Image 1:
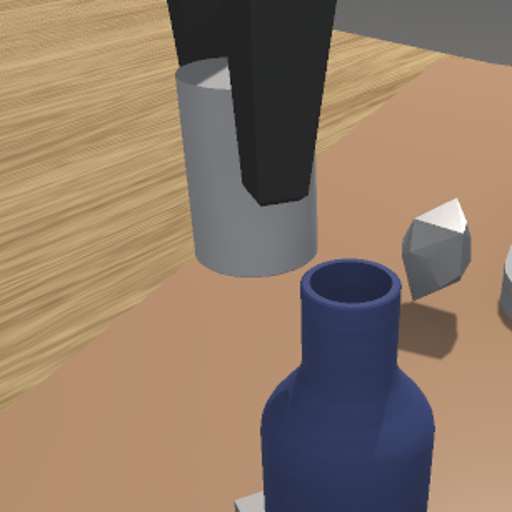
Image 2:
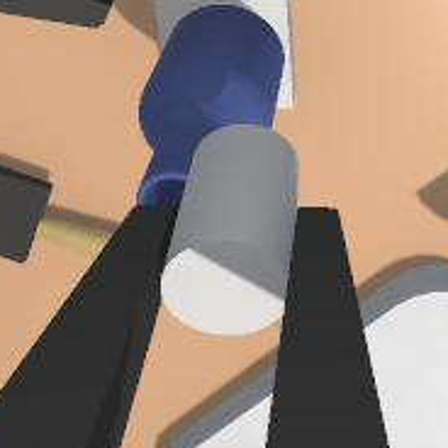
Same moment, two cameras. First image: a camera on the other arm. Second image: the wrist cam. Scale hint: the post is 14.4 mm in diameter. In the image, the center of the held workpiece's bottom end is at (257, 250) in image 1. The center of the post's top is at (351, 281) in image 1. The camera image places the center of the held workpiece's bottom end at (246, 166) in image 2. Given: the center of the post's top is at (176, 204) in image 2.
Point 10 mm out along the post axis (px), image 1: (352, 217)
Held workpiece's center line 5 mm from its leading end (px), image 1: (255, 219)
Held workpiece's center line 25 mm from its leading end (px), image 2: (227, 283)
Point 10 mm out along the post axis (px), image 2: (162, 247)
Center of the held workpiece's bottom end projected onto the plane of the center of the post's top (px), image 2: (247, 164)
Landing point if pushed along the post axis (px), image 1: (257, 253)
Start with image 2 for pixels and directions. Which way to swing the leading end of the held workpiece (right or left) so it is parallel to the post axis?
Right
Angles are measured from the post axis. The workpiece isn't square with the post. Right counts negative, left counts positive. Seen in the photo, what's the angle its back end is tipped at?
-2°
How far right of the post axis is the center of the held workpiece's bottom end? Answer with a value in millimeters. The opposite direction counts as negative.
+9.8
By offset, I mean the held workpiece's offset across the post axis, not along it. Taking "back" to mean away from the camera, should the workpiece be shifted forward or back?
back
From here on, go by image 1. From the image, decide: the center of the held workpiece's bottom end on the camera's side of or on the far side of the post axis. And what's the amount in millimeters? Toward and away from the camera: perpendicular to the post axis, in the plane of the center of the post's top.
Far side, 8.6 mm
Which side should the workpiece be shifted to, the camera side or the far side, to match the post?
The camera side, 8.6 mm.
